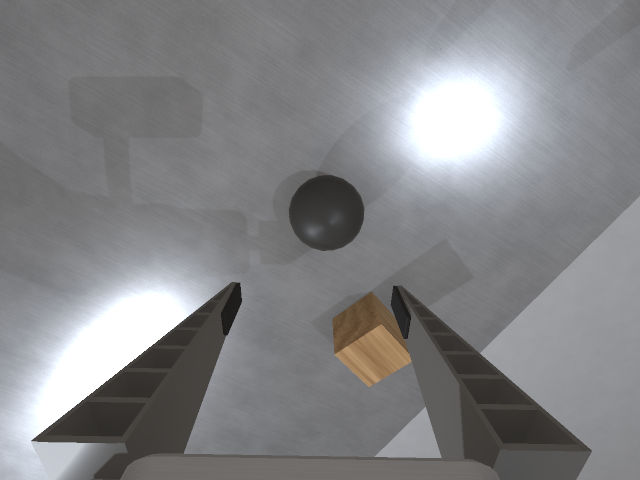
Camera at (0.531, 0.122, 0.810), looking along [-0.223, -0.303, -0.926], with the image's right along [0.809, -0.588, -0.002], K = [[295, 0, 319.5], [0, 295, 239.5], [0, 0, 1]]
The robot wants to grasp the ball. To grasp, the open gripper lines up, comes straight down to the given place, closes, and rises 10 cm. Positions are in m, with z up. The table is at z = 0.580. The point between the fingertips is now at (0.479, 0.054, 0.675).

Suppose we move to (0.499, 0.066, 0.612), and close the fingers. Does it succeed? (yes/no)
yes

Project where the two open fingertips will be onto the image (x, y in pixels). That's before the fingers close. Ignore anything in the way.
(274, 216) and (387, 219)
